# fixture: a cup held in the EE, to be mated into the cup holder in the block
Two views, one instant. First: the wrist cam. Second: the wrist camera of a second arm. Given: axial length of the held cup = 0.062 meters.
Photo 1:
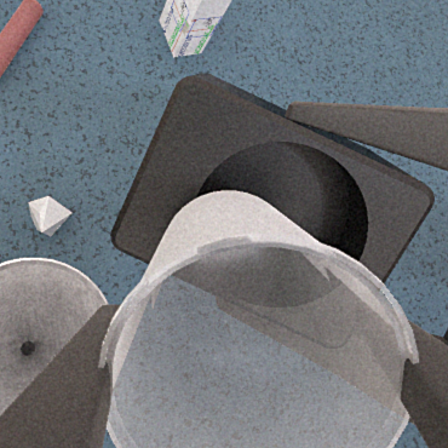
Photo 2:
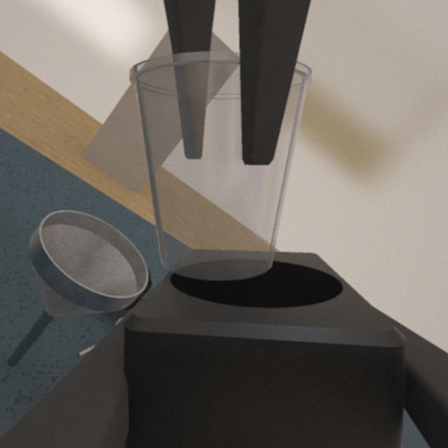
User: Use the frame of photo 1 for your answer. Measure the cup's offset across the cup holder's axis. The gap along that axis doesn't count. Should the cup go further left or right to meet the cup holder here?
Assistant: right
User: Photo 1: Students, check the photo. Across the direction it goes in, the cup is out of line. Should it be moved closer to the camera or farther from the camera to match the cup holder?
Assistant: Closer
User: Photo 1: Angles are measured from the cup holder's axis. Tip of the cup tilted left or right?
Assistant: Left
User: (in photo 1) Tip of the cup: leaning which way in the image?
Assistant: Left
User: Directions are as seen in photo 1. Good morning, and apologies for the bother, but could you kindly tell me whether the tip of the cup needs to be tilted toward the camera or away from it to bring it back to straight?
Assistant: Away
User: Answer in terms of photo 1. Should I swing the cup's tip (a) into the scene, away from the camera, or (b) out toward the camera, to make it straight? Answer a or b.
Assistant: a
